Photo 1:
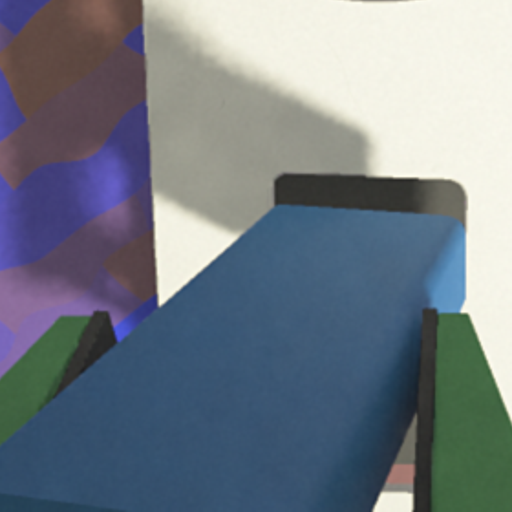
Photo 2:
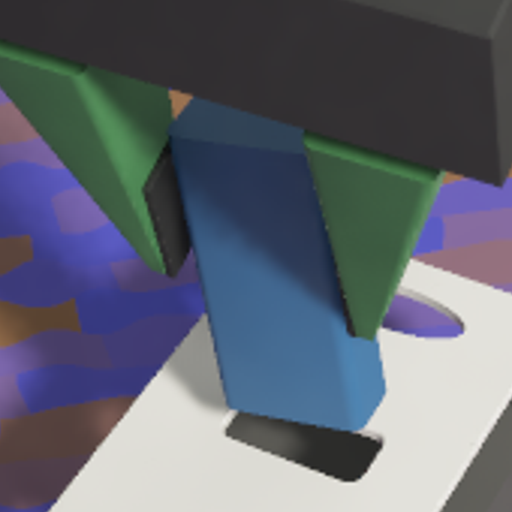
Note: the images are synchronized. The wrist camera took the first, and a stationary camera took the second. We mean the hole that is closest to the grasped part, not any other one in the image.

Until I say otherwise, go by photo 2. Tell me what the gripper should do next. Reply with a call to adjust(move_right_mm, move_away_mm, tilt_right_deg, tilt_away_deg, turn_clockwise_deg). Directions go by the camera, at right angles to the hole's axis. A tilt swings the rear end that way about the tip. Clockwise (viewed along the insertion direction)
adjust(-0.5, 1.2, 10, -6, 3)
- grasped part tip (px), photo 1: [364, 257]
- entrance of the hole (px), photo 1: [367, 221]
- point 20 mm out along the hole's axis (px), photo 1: [354, 270]
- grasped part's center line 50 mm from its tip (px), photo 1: [233, 432]
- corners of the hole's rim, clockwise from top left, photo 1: [270, 173], [465, 180], [462, 268], [272, 261]
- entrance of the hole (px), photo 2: [302, 433]
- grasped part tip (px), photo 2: [305, 396]
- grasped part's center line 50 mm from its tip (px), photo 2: [271, 216]
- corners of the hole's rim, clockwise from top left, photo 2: [252, 384], [388, 435], [355, 484], [217, 431]
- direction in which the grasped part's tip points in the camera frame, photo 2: [0.16, 0.79, 0.59]
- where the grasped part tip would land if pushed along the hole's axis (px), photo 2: [304, 437]
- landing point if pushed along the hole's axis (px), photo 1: [372, 226]
